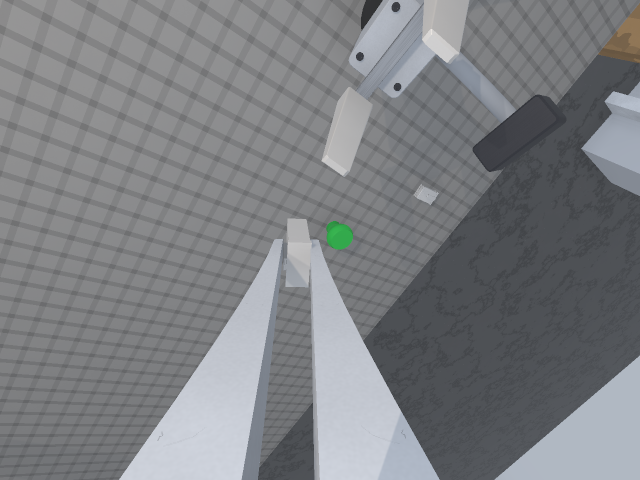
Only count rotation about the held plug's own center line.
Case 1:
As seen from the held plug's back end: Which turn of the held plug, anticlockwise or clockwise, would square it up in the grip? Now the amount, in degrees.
anticlockwise, 3°
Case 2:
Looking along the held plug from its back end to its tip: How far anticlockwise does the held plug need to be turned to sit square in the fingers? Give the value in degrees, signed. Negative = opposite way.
+3
